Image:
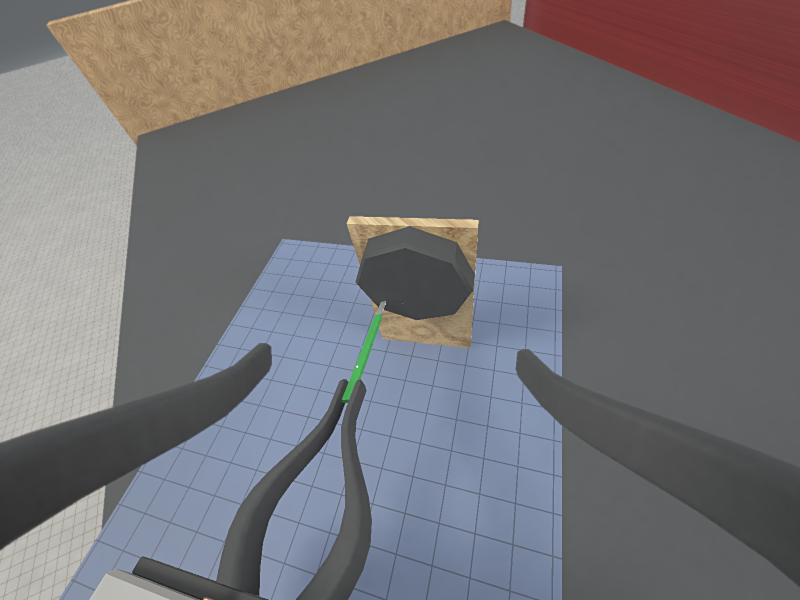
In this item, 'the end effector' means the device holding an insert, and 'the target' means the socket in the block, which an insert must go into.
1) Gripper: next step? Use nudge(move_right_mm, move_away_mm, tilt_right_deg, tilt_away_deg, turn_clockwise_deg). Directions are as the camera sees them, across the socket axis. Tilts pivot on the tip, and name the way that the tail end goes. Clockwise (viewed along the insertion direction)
nudge(10.1, -3.5, 4, 6, 29)
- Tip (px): [383, 301]
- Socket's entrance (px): [400, 302]
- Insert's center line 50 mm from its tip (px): [358, 370]
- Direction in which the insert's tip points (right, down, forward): [0.24, -0.71, 0.66]
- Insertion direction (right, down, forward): [0.19, -0.80, 0.58]
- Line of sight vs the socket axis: 55°
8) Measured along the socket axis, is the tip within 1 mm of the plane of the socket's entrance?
Yes
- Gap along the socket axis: 0.3 mm
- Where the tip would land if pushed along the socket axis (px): [384, 301]
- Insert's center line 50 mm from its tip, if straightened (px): [364, 377]
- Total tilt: 8°
